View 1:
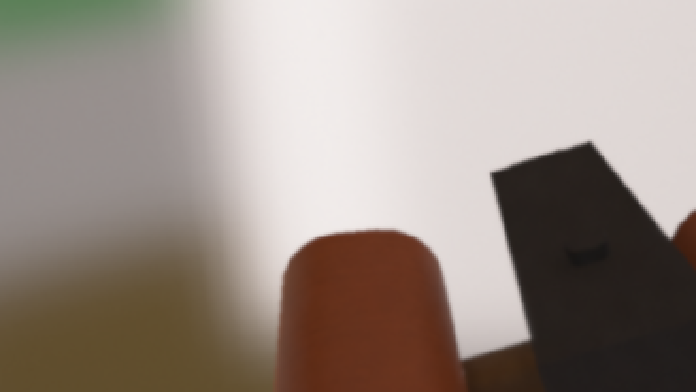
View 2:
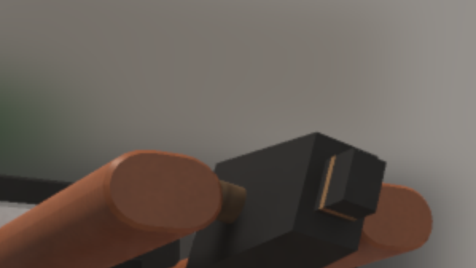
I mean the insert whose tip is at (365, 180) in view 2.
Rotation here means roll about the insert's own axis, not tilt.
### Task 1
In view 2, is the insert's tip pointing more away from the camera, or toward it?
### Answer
Toward
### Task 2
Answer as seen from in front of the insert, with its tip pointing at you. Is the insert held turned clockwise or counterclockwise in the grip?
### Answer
Clockwise
